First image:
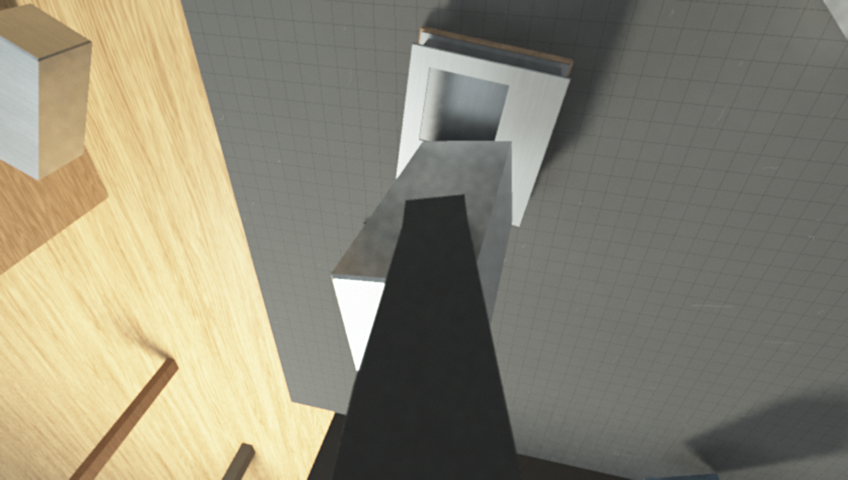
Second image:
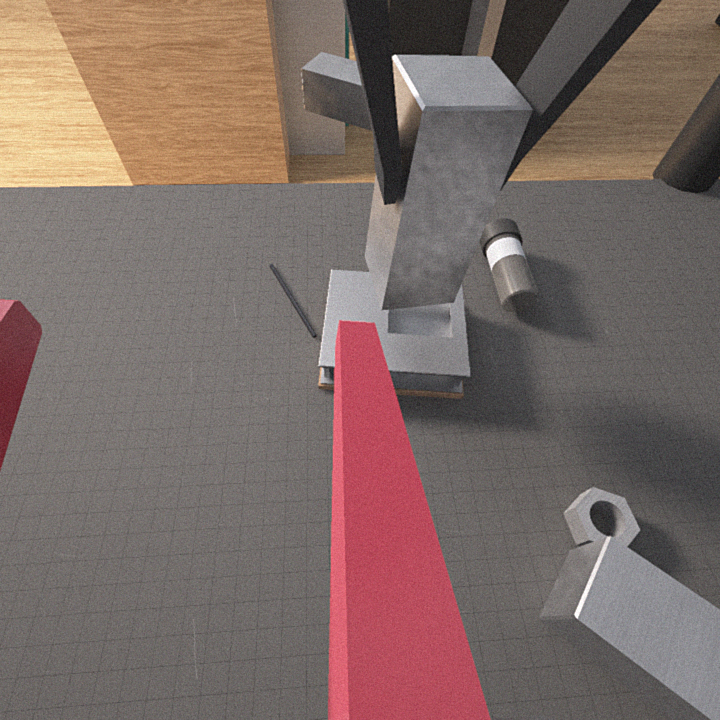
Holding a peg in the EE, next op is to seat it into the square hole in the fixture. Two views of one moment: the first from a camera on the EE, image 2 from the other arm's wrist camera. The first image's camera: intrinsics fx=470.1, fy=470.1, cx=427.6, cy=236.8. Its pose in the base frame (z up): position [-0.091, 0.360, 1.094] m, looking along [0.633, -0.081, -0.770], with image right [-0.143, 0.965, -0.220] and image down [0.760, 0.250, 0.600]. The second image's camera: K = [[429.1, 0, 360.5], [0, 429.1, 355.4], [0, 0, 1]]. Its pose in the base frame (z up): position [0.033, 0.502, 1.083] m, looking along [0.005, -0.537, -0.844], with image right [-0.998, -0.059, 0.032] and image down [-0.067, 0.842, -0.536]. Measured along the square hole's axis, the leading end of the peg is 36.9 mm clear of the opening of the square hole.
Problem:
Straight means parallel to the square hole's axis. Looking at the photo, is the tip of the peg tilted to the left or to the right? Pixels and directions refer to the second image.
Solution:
To the left.
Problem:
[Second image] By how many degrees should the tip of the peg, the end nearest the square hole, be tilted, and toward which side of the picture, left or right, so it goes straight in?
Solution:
3° to the right
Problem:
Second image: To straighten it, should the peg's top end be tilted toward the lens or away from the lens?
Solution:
Toward the lens, 3 degrees.
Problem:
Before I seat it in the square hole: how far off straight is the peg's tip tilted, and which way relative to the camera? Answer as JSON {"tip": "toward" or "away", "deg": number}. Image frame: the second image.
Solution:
{"tip": "toward", "deg": 3}
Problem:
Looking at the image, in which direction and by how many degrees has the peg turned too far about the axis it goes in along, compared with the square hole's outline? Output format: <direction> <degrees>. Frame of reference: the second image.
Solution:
counterclockwise 15
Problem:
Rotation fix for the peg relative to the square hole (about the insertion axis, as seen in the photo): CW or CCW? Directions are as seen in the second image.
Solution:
CW
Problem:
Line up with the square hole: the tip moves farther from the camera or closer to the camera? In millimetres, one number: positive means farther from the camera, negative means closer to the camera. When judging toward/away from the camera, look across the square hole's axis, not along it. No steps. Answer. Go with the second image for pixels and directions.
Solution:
13.5
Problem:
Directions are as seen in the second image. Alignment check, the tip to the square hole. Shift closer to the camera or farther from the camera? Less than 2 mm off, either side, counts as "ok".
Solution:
Farther
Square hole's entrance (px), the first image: [461, 114]
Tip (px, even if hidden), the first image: [468, 181]
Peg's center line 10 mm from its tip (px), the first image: [464, 192]
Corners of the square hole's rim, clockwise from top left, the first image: [429, 67], [509, 85], [490, 157], [418, 140]
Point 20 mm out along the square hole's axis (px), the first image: [453, 132]
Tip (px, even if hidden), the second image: [407, 280]
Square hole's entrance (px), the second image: [419, 309]
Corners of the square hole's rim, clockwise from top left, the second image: [389, 284], [449, 288], [452, 337], [387, 333]
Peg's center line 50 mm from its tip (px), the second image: [430, 192]
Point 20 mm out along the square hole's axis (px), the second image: [424, 286]
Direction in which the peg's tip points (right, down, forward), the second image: [-0.10, 0.57, 0.82]
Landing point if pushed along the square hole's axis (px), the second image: [399, 324]
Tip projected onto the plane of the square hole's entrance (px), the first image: [480, 142]
